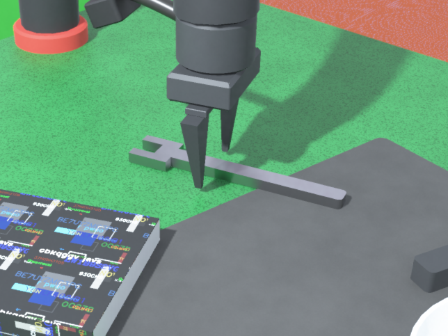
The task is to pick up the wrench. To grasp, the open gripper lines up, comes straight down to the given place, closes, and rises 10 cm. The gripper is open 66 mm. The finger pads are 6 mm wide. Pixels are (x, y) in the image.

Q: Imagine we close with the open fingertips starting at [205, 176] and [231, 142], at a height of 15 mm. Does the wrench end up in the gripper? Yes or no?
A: No
